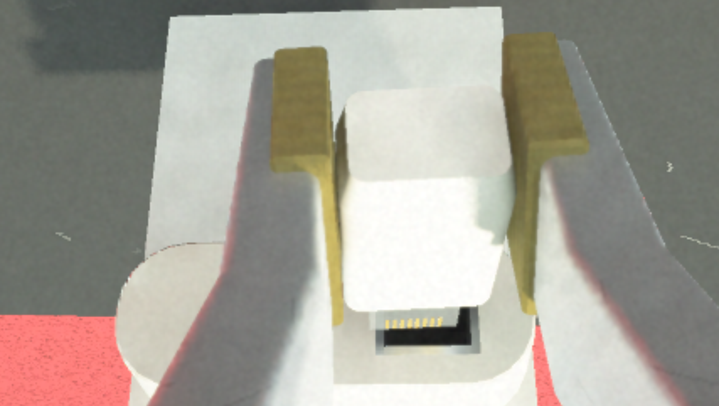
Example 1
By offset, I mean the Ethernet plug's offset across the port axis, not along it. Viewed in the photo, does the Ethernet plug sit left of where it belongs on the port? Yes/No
Yes

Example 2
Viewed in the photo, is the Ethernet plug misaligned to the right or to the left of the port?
Left

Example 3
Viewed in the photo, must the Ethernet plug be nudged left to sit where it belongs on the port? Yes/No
No

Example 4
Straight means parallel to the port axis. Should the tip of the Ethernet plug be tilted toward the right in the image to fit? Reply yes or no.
yes

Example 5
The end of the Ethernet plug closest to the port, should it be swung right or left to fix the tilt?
It should be swung right.

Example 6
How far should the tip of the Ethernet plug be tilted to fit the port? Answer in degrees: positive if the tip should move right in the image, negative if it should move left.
+2°

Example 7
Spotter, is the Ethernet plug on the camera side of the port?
No

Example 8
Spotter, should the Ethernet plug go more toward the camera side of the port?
Yes

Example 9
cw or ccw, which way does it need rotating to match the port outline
cw
